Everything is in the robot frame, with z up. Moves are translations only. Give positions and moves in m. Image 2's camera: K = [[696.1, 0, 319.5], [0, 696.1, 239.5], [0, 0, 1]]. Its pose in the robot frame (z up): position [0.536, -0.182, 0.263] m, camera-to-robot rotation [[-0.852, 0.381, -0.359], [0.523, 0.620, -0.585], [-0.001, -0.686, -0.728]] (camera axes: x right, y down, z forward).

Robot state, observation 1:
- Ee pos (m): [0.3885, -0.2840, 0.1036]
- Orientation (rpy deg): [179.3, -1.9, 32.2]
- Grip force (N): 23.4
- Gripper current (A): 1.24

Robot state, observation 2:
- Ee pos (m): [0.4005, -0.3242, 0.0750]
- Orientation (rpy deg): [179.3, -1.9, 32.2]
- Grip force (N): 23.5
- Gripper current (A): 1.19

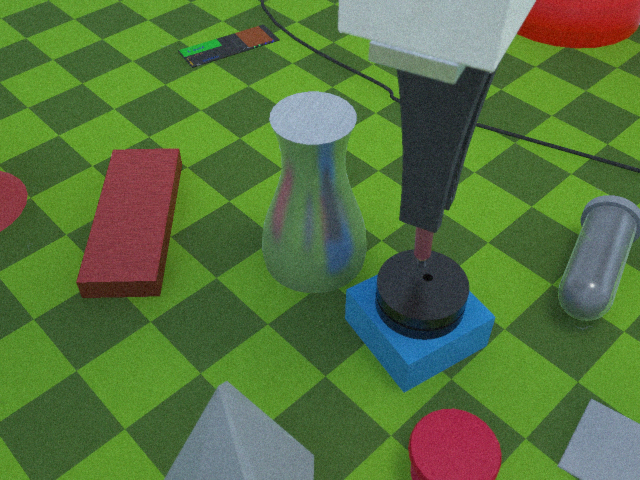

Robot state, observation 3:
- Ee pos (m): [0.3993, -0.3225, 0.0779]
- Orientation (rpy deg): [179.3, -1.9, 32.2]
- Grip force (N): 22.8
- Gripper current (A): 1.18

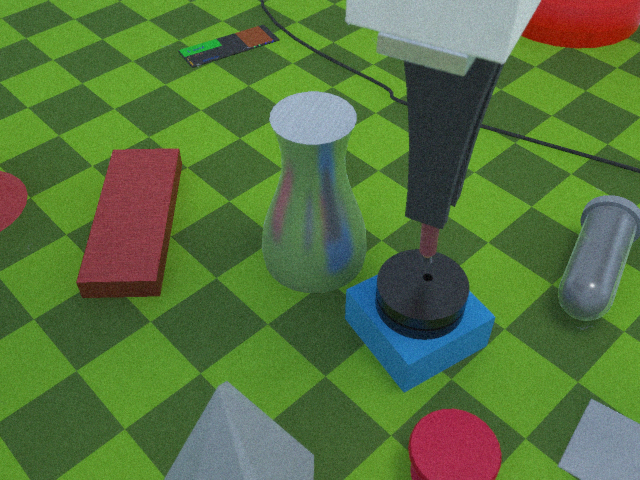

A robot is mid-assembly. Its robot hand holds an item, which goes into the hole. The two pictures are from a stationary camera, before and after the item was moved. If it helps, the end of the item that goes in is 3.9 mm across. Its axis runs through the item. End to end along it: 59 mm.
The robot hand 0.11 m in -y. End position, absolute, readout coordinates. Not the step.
[0.3993, -0.4325, 0.0779]
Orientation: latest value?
[179.3, -1.9, 32.2]
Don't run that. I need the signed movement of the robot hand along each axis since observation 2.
[-0.0012, 0.0017, 0.0029]
